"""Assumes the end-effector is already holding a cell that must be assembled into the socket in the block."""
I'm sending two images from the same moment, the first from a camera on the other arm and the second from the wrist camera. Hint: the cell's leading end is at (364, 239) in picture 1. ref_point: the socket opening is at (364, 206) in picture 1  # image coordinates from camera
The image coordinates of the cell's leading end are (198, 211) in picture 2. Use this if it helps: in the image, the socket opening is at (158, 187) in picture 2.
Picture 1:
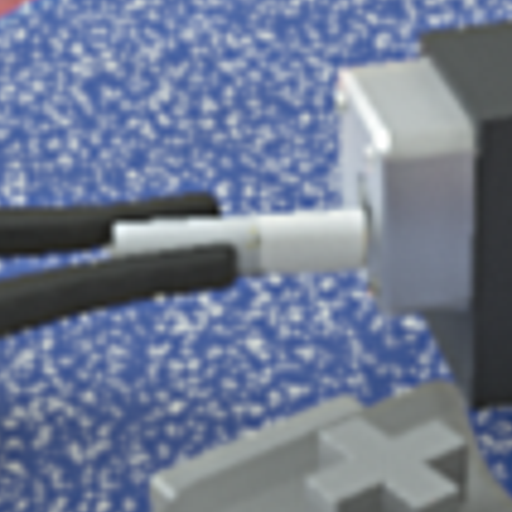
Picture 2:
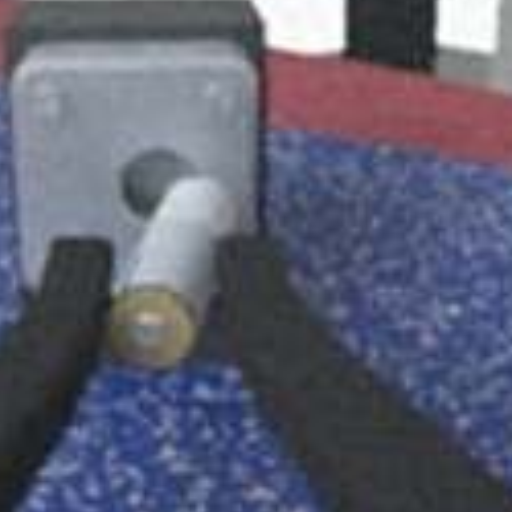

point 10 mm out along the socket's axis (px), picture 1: (308, 214)
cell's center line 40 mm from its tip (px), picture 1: (138, 254)
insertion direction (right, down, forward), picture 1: [0.99, -0.15, 0.05]
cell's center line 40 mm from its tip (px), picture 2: (155, 315)
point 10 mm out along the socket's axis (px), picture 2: (158, 207)
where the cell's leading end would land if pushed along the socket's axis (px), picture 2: (198, 209)
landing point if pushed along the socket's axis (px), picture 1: (371, 238)
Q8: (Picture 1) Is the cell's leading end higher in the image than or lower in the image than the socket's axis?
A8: lower
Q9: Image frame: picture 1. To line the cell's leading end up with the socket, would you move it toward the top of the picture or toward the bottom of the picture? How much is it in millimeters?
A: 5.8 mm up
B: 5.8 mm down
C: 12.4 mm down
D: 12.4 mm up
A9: A
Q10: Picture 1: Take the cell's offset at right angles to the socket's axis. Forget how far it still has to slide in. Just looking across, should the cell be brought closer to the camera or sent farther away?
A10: farther away
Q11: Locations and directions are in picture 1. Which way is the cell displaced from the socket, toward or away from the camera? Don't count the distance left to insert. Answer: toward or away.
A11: toward
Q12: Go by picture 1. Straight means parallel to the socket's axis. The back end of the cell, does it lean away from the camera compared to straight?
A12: Yes
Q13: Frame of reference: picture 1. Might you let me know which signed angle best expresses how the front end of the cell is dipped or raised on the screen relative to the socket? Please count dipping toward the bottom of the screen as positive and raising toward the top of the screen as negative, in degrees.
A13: +4°
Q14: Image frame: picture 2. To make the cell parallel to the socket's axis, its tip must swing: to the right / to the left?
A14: left
